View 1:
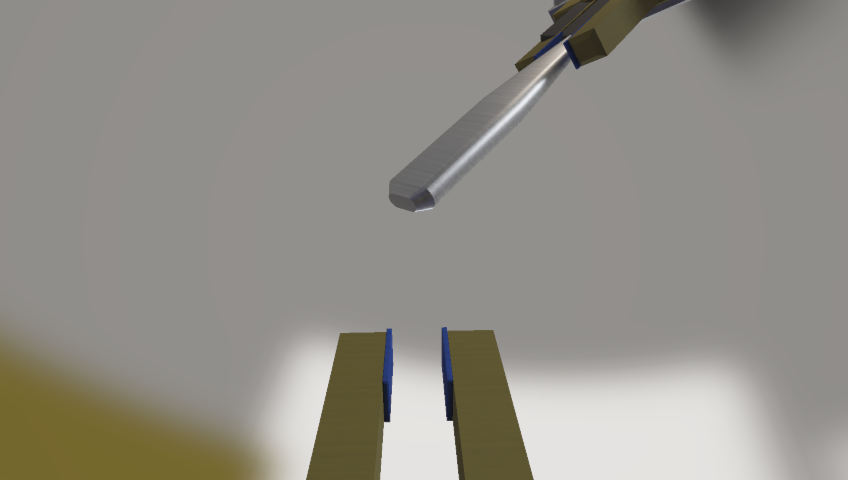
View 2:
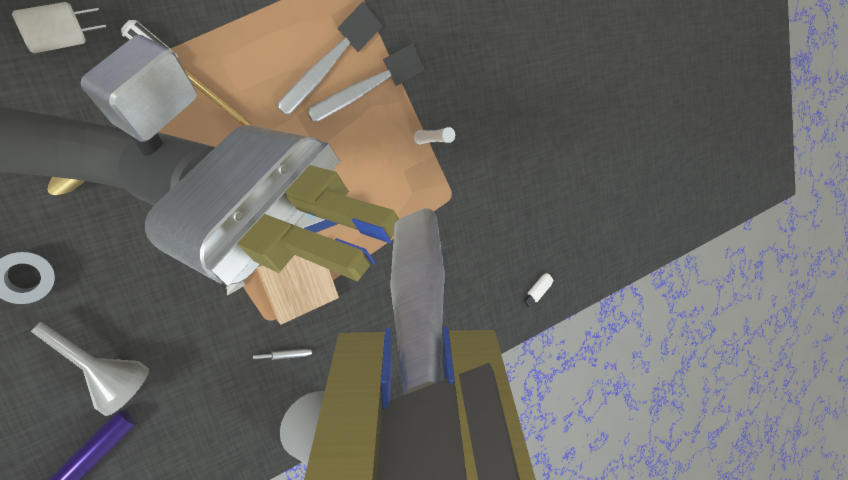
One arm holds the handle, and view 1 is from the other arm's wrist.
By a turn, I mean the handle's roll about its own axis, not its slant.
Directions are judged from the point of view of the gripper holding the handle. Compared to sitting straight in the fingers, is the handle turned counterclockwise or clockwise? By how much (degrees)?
counterclockwise, 24°
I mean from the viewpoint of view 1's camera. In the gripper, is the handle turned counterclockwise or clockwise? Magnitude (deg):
clockwise, 24°
